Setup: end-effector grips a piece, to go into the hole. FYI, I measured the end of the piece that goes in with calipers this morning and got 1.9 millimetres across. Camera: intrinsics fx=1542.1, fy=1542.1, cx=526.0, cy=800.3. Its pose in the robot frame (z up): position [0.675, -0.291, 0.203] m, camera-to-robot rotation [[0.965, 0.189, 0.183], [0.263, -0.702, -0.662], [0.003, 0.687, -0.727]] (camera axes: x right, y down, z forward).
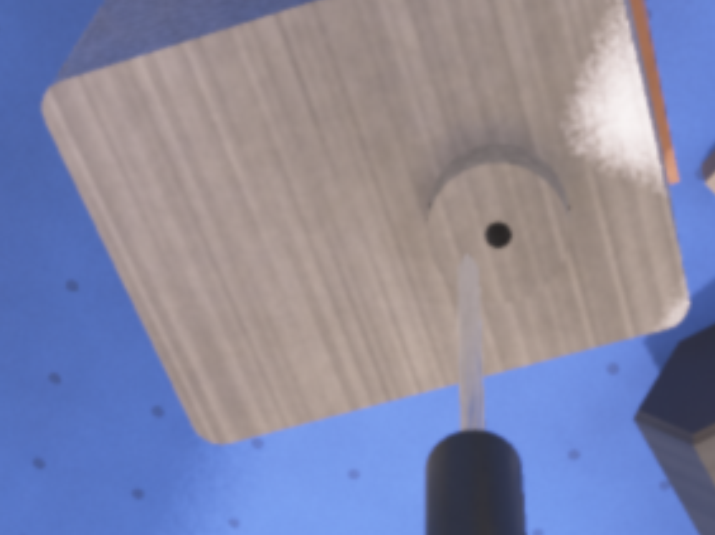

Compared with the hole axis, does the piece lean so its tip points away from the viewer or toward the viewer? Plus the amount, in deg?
3° toward
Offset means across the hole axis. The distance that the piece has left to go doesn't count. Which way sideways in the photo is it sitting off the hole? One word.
left
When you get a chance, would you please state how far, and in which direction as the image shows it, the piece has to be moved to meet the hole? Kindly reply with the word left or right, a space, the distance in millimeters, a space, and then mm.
right 3 mm
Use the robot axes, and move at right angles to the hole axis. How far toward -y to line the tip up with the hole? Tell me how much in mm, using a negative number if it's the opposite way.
0
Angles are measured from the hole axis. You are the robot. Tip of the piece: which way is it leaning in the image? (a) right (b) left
b
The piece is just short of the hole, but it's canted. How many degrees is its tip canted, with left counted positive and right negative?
+2°
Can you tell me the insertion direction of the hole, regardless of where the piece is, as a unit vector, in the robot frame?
[0.00, 0.00, -1.00]
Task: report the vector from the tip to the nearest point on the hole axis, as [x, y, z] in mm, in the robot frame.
[2.8, -0.3, 0.0]
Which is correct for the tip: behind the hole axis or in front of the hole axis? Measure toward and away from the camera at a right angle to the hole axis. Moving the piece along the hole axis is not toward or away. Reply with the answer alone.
in front
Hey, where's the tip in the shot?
[467, 254]
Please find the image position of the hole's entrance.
[498, 235]
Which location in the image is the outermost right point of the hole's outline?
[511, 235]
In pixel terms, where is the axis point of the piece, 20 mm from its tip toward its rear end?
[471, 377]
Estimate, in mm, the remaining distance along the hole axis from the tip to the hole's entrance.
6 mm
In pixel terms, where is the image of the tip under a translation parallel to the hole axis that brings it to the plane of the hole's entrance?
[469, 224]
